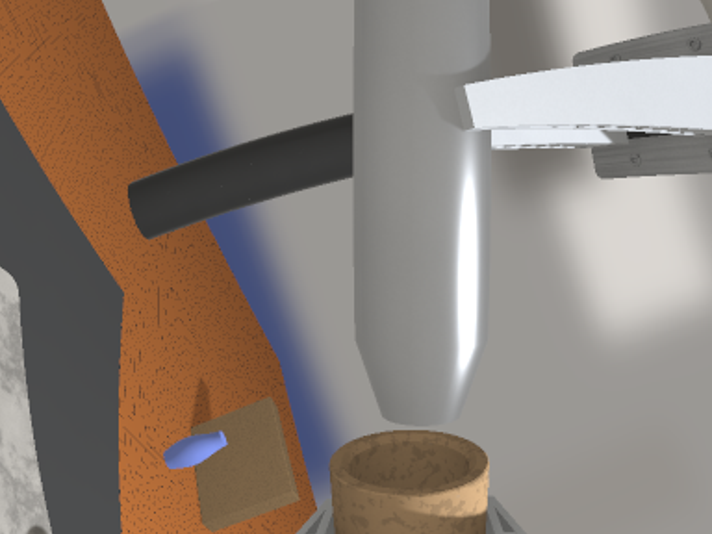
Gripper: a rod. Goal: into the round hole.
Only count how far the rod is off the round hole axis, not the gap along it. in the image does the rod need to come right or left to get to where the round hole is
left
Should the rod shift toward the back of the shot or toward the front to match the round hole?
Toward the back
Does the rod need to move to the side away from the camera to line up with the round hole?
Yes
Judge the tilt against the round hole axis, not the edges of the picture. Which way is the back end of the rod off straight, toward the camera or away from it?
Away from the camera, by 2.3°.
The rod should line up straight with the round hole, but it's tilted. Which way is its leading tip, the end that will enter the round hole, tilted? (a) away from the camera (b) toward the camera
b
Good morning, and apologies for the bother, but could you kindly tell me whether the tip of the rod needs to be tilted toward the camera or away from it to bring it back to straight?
Away
